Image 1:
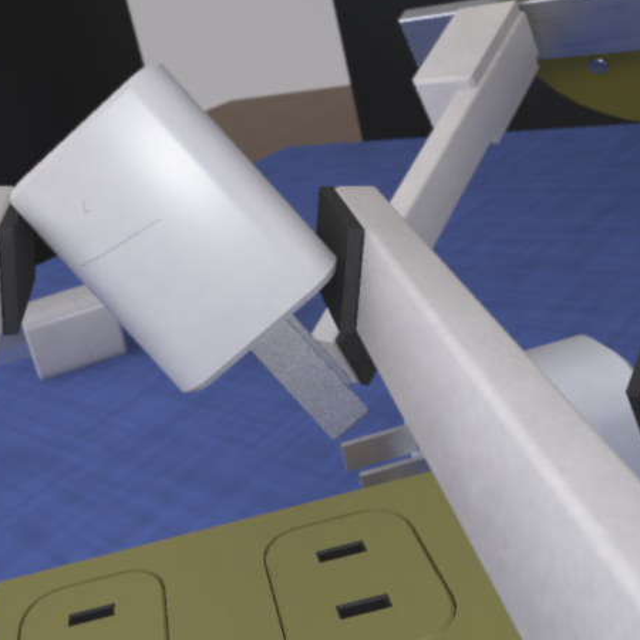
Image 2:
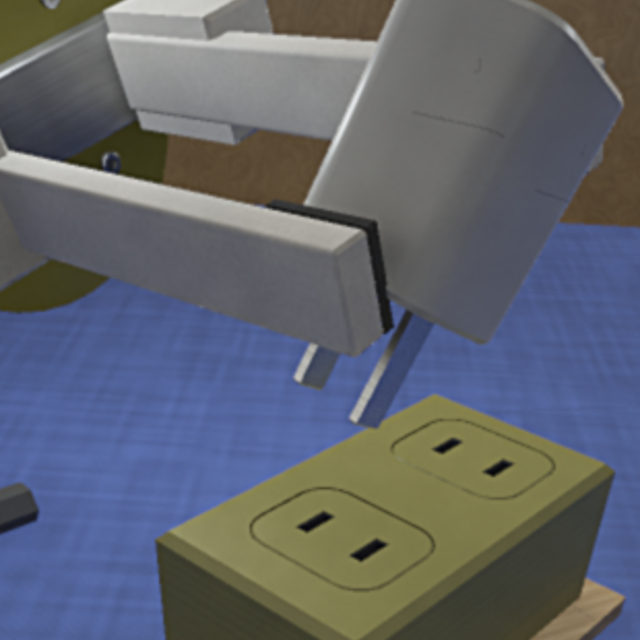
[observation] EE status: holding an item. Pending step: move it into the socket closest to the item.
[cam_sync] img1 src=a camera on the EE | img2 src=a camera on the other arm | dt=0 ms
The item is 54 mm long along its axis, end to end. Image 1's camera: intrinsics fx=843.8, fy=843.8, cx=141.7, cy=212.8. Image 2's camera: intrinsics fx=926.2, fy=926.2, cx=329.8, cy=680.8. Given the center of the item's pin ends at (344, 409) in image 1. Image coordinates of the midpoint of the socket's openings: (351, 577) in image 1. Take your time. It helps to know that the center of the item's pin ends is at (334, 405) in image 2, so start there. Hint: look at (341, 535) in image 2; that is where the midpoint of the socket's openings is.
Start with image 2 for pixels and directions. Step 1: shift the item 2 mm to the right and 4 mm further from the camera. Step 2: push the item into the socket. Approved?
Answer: Not yet. Swing the item's top 25 degrees to the left and 16 degrees nearer to the camera, pivoting on its leading end. Twist it 2 degrees anticlockwise, as seen from its top. Then make that move, and guide it straight in.
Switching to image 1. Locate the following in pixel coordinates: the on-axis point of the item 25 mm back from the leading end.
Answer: (227, 281)
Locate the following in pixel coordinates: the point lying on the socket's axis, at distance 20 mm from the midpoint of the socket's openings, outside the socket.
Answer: (323, 461)
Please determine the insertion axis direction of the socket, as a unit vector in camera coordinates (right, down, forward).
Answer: [0.26, 0.94, 0.23]
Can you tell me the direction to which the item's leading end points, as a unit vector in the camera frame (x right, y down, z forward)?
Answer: [0.67, 0.74, 0.02]
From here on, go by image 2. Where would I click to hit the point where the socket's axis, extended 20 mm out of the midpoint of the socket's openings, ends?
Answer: (347, 433)
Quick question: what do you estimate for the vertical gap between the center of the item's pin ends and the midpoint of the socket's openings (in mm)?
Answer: 27 mm
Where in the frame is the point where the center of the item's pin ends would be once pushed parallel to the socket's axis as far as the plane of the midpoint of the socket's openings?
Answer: (327, 548)
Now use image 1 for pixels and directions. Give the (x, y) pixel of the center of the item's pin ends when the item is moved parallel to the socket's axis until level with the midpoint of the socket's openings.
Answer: (381, 566)
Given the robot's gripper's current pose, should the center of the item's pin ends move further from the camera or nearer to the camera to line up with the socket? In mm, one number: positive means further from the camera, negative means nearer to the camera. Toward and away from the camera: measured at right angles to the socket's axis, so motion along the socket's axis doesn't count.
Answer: -1
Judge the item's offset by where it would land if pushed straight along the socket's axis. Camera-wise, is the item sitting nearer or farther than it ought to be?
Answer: farther
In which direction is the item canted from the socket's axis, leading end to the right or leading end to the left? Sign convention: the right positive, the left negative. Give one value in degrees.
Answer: 28
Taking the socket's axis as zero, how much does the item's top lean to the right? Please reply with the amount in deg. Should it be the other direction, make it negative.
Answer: -28
